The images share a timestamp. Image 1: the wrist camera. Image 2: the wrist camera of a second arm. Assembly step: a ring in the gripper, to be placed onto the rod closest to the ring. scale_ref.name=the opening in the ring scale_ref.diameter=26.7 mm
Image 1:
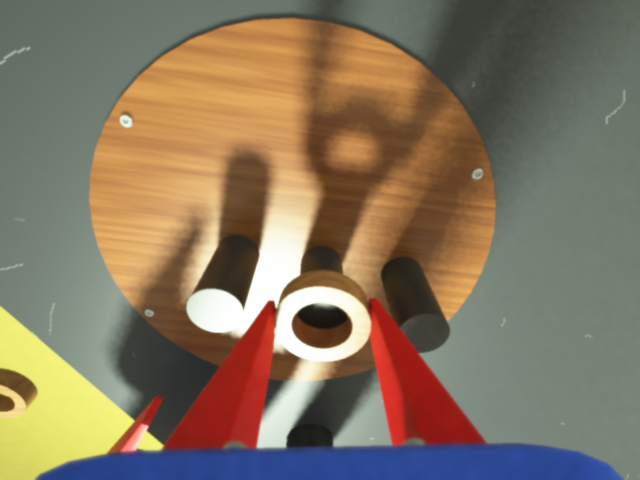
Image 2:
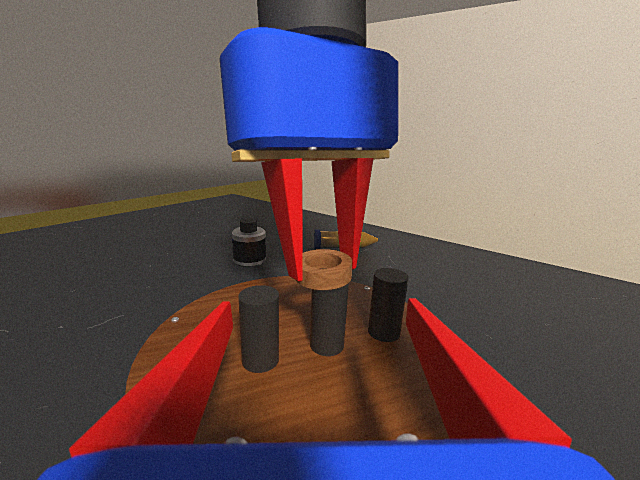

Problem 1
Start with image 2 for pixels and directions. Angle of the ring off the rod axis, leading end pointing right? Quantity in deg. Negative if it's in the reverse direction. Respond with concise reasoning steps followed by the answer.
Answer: Leading end at [323, 276]
10 mm back along its center line: [323, 263]
If it were straight, that would be at [323, 263]
The difference has a component of 0.7 px left
At about 1.4 px/mm, that's 0.7 / 1.4 = 0.5 mm
Its back end leans asin(0.5 / 10) = 3° that way, so its leading end points right
Final answer: +3
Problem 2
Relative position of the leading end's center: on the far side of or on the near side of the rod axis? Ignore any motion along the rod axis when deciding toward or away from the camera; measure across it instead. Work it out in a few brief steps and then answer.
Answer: Image 2: leading end at [323, 276], rod at [330, 283]
Image 1: leading end at [323, 307], rod at [321, 323]
Let g be the gap along the axis, d the offset away from image 2's camera, and s the offset to the right in image 2
s ≈ -5.4 mm
In image 2 it looks 5.4 mm out along the axis: 0.89 g + 0.46 d + 0.01 s = 5.4
In image 1 it looks -7.0 mm out along the axis: 0.68 g - 0.61 d + 0.4 s = -7.0
Solving: g = 1.3 mm, d = 9.4 mm
Final answer: far side
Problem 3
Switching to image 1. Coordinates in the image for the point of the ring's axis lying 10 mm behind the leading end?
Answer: [322, 322]
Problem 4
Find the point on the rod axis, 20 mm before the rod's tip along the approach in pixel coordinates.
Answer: [322, 356]
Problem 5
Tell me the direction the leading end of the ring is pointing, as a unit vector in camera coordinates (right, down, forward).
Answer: [0.05, -0.47, 0.88]
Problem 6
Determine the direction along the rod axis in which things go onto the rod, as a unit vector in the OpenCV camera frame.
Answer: [-0.01, -0.48, 0.88]
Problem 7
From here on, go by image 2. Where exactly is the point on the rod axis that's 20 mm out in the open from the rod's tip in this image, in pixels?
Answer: [331, 257]
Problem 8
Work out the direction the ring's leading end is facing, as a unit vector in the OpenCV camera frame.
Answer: [0.01, 0.93, 0.36]
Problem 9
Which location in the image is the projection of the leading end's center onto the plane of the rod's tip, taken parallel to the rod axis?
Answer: [323, 277]
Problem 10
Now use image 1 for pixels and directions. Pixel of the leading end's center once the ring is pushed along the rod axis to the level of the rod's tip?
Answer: [323, 305]
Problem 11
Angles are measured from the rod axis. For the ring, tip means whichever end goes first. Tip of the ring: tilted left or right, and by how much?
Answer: Right by 3°
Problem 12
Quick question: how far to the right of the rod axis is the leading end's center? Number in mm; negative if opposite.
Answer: +0.6
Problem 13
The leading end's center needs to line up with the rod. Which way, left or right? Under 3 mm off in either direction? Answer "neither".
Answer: neither
